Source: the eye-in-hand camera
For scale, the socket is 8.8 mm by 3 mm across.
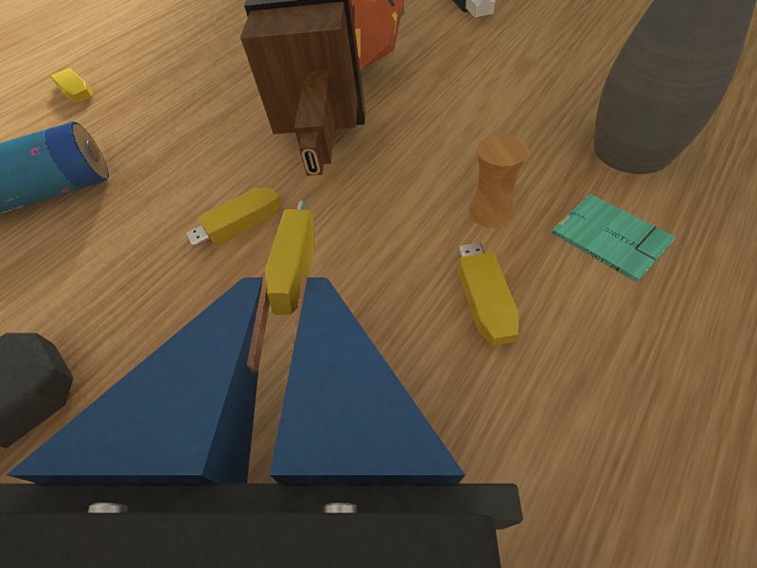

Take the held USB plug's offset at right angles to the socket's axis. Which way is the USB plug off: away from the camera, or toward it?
toward
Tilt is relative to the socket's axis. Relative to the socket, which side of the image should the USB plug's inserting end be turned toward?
Left
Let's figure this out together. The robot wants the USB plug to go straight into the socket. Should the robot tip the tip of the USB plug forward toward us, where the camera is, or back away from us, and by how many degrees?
Forward toward us, 11 degrees.
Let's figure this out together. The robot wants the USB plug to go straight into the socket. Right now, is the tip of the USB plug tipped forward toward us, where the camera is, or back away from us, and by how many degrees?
Back away from us, 11 degrees.
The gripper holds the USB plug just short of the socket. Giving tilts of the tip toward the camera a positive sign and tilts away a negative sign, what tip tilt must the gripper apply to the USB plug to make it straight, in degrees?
+11°
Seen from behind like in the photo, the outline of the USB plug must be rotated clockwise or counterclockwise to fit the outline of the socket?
counterclockwise
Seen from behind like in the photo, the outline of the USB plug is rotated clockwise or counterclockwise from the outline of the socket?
clockwise
